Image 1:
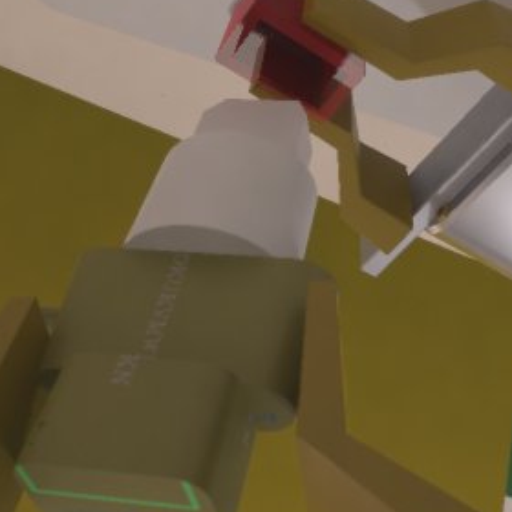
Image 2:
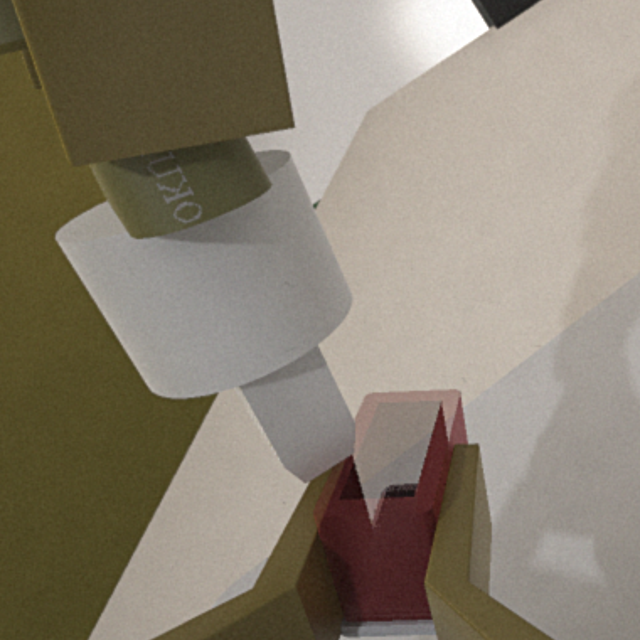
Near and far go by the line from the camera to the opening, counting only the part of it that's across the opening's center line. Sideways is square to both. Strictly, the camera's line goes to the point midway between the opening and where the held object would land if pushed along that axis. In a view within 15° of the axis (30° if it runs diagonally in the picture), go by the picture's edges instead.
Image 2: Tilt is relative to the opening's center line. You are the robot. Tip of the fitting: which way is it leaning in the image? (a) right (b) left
a
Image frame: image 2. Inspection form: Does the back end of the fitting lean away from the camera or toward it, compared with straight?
The back end leans 5° away from the camera.
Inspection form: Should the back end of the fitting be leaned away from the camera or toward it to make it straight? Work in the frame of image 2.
The back end should be leaned 5° toward the camera.
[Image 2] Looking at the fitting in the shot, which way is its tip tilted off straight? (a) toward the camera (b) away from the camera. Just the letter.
a
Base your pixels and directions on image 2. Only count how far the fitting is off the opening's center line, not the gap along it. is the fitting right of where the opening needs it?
no
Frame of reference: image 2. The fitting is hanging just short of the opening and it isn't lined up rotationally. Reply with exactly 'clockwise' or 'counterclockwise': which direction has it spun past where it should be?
counterclockwise
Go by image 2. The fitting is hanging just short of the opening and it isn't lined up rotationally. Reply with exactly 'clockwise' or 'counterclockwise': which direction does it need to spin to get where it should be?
clockwise
